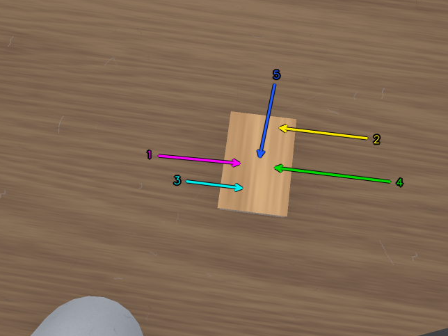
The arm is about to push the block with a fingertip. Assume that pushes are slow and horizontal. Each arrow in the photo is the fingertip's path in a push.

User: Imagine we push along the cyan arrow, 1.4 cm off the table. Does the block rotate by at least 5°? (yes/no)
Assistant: yes
